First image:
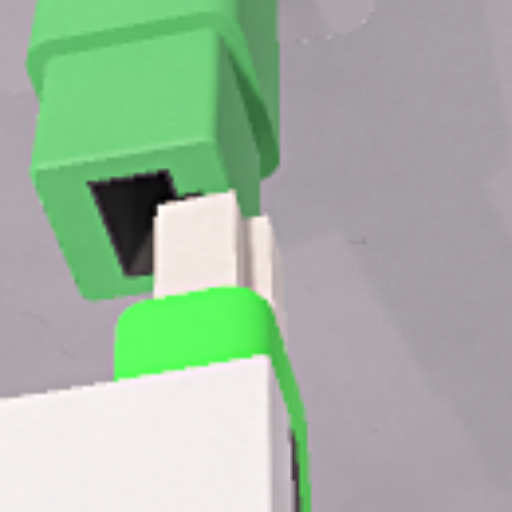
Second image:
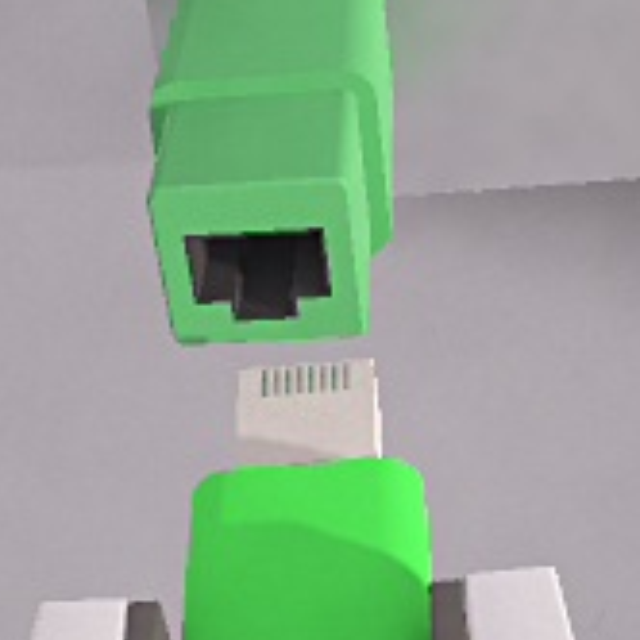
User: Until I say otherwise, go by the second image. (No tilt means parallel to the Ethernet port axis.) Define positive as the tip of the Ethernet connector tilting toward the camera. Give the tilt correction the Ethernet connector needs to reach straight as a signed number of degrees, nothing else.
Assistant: -2
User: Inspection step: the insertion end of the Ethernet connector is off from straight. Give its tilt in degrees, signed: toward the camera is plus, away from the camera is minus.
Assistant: 2°
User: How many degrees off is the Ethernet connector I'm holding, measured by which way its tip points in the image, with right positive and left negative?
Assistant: -3°
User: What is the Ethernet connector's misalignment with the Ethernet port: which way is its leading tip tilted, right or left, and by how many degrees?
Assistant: Left, 3 degrees
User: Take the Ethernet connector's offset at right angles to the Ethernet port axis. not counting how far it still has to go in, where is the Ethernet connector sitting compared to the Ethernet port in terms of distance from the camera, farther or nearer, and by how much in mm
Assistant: farther, 6.5 mm
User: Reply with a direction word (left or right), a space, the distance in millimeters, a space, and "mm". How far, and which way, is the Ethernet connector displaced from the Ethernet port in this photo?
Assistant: right 5.8 mm
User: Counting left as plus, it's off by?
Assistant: -5.8 mm
